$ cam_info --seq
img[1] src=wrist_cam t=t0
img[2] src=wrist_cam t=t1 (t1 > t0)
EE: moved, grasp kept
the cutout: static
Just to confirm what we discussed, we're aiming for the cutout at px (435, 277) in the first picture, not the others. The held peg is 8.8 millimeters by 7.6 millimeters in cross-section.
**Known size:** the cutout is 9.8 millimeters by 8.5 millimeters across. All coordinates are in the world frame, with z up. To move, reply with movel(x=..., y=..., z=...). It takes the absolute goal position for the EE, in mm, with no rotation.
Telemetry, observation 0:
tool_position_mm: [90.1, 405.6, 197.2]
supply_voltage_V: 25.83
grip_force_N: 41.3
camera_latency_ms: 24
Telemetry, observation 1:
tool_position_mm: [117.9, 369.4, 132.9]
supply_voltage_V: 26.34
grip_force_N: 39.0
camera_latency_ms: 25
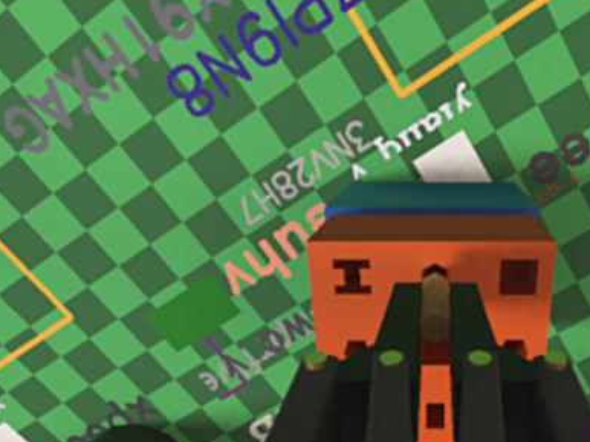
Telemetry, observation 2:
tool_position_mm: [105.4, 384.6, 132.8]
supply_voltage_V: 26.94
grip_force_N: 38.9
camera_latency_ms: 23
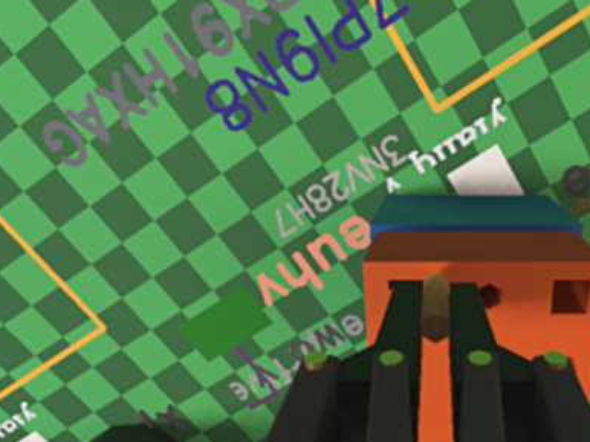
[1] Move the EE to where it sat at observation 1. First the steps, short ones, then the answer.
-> Now at [105.4, 384.6, 132.8]
Move by [12.5, -15.2, 0.1]
x: 105.4 + 12.5 = 117.9
y: 384.6 - 15.2 = 369.4
z: 132.8 + 0.1 = 132.9
=> movel(x=117.9, y=369.4, z=132.9)

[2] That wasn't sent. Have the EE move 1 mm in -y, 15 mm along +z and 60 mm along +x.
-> movel(x=165.4, y=383.6, z=147.8)
